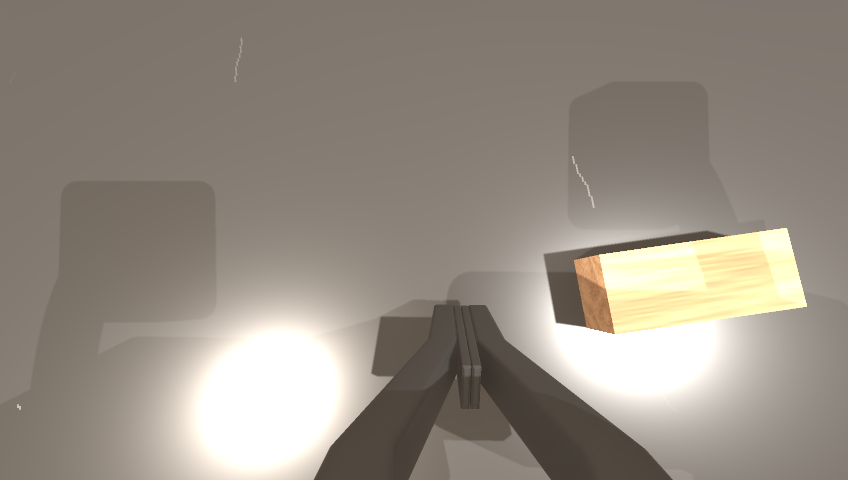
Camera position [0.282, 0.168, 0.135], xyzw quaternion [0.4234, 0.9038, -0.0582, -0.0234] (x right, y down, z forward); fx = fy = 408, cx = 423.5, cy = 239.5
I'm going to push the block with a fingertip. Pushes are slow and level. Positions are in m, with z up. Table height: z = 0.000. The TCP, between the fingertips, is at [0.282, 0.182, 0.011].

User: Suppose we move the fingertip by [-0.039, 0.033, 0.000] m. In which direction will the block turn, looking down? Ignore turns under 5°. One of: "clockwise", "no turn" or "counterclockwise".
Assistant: no turn
